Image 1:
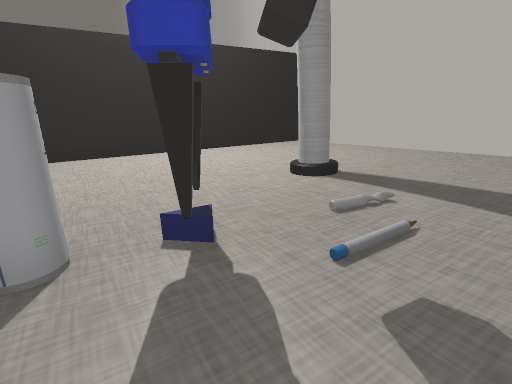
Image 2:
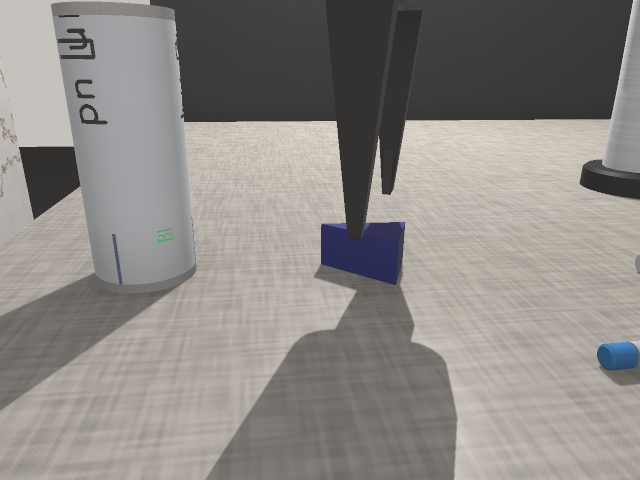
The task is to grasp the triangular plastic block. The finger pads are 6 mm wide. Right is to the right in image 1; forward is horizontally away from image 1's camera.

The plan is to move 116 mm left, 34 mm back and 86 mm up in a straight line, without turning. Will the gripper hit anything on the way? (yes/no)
yes
